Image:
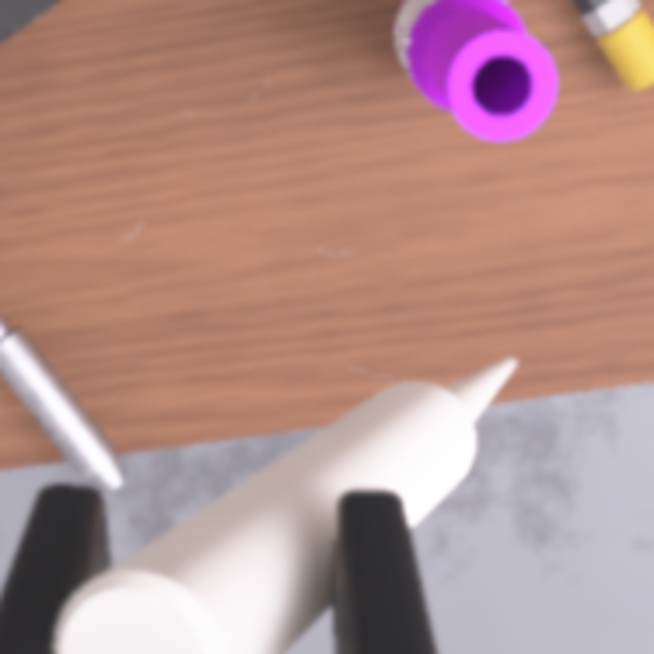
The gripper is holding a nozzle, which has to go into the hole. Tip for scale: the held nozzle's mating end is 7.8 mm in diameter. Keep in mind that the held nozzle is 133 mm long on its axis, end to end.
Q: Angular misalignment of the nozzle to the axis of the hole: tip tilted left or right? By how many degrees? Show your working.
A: Tip at (510, 362)
50 mm back along its center line: (425, 431)
If it were straight, that would be at (559, 477)
The difference has a component of 133.4 px left
At about 8.78 px/mm, that's 133.4 / 8.78 = 15.2 mm
Its rear end leans asin(15.2 / 50) = 18° that way, so its tip points right
Answer: right, 18 degrees
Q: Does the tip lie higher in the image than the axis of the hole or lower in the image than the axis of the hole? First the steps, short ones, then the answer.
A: Tip at (510, 362), hole at (502, 85)
Gap along the axis ≈ 24.9 mm
Pushed straight in, it lands at (492, 320)
Its miss has a component of 234.9 px down in the image
Scale that way ≈ 6.49 px/mm
Offset = 234.9 / 6.49 = 36.2 mm
Answer: lower
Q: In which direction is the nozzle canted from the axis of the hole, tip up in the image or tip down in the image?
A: down
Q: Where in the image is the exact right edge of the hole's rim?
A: (533, 86)
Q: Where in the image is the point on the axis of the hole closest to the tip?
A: (521, 105)
